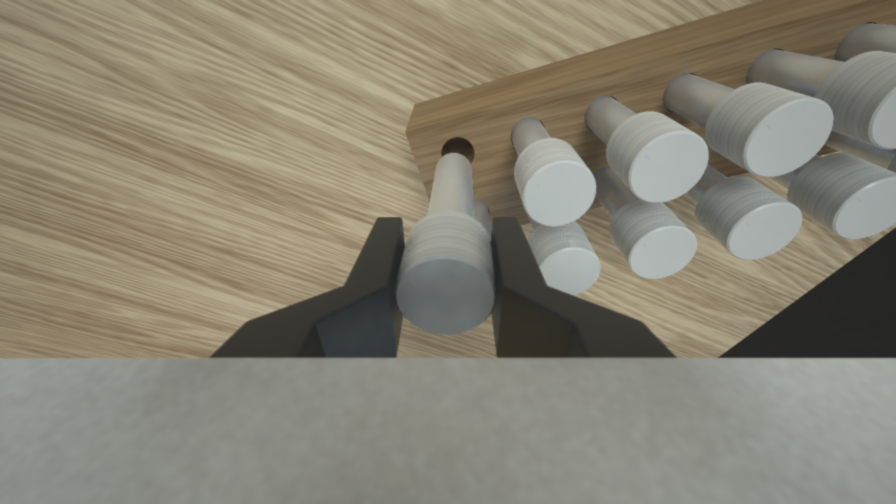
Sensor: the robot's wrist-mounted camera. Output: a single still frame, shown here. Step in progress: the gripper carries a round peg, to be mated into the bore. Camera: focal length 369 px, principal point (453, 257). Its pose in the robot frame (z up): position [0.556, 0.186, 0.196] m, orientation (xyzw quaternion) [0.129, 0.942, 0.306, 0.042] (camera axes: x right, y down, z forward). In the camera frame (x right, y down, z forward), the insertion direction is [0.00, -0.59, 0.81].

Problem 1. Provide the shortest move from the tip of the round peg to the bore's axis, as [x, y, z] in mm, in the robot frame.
[-1.1, 2.3, 0.0]
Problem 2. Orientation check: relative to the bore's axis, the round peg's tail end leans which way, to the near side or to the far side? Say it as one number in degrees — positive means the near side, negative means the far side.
2.3
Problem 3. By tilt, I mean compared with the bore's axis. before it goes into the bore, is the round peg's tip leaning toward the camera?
no
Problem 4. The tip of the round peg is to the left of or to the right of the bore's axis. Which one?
left
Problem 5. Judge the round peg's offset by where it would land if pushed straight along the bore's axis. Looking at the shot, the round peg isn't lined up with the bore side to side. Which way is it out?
Left
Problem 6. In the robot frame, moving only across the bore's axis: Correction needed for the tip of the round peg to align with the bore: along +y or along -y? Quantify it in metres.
+y, 0.0023 m
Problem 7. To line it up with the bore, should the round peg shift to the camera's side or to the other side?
the other side
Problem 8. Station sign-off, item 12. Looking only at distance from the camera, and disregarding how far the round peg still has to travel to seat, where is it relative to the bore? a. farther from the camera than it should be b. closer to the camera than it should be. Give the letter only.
b
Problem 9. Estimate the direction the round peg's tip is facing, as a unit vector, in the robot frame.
[-0.01, 0.04, -1.00]
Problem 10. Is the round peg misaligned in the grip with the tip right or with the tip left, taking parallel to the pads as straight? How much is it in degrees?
right, 1.4°
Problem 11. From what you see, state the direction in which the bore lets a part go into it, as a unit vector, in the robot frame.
[0.00, 0.00, -1.00]
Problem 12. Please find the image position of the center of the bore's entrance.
(457, 153)
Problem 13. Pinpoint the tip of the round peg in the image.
(453, 169)
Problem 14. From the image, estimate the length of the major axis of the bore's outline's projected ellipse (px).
33 px
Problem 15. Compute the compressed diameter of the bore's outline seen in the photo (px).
32 px
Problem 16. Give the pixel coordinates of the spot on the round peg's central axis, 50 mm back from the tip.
(449, 239)
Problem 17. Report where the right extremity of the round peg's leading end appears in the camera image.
(468, 169)
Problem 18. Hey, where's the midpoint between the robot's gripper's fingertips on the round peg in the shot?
(447, 253)
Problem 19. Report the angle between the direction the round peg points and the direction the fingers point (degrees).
2.7°
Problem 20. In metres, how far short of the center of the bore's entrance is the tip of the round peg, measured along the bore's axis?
0.0215 m
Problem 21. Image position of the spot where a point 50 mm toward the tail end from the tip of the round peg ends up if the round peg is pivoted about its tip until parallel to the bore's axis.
(453, 245)
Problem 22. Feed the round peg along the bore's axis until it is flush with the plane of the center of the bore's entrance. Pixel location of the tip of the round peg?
(453, 149)
